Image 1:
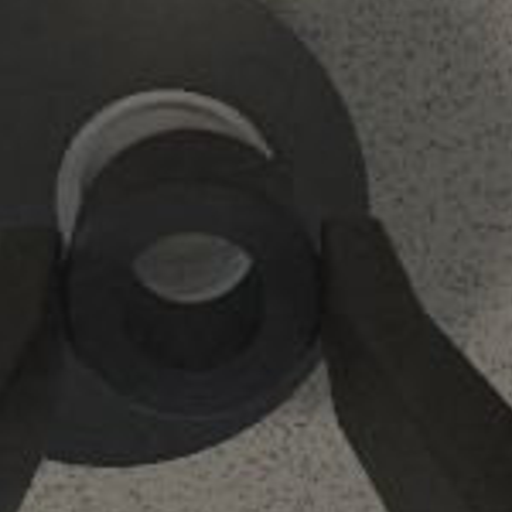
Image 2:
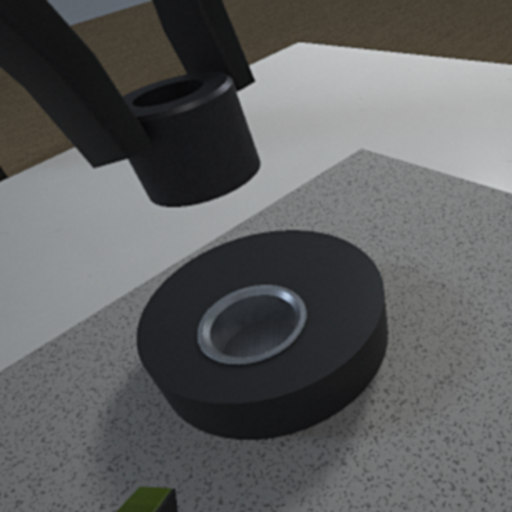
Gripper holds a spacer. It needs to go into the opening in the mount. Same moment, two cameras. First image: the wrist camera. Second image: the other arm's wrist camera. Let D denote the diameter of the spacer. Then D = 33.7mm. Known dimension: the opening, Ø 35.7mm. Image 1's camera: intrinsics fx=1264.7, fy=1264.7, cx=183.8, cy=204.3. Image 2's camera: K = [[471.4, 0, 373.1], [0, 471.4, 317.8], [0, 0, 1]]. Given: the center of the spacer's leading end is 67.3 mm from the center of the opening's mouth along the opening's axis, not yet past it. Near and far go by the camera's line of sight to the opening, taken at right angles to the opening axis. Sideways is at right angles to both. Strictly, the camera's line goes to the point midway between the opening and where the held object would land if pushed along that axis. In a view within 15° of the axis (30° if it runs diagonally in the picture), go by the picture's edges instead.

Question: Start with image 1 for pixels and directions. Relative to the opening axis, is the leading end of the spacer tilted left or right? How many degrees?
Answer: 0°
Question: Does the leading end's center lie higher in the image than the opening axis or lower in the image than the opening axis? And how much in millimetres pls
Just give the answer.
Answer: Higher, 8.8 mm
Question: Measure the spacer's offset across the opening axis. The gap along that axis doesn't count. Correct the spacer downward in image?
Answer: Yes
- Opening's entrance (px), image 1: (168, 200)
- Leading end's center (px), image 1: (190, 241)
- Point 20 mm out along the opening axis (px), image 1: (167, 224)
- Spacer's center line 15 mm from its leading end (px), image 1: (191, 278)
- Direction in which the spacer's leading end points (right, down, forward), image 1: [-0.01, -0.30, 0.95]
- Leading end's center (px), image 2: (205, 177)
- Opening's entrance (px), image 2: (252, 320)
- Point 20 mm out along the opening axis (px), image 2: (237, 283)
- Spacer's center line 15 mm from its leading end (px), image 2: (182, 126)
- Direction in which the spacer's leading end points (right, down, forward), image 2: [0.17, 0.72, 0.67]
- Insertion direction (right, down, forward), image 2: [0.09, 0.70, 0.70]
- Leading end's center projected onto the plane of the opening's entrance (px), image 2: (263, 333)
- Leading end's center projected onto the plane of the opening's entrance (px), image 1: (187, 156)
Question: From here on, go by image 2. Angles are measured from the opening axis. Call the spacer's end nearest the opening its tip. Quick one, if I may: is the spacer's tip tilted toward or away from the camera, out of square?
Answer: Toward
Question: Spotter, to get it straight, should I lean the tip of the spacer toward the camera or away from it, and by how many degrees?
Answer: Away from the camera, 4°
